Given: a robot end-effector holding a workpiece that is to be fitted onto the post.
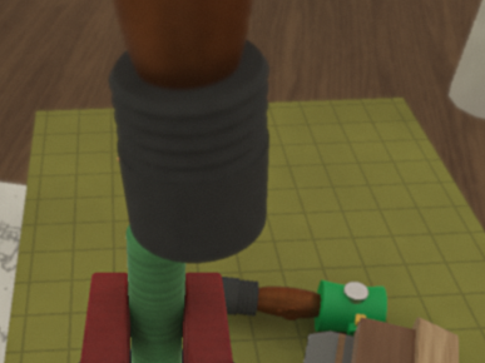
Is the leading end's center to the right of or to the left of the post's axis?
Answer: right

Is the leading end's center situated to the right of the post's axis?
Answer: yes

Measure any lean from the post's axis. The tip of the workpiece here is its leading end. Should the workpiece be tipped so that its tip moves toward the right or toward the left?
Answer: Its tip should move toward the left.

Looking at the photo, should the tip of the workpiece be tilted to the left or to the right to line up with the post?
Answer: To the left.

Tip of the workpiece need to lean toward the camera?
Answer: Yes

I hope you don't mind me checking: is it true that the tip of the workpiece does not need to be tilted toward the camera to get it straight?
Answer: No

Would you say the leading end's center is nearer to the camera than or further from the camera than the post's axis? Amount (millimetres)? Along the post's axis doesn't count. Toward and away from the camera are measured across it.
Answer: 8.9 mm nearer

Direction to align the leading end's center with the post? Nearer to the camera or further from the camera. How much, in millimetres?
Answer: 8.9 mm further
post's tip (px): (156, 232)
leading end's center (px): (197, 216)
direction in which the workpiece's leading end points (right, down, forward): [0.10, 0.70, 0.71]
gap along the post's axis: 10.8 mm
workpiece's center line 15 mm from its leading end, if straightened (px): (202, 124)
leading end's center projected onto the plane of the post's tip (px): (194, 271)
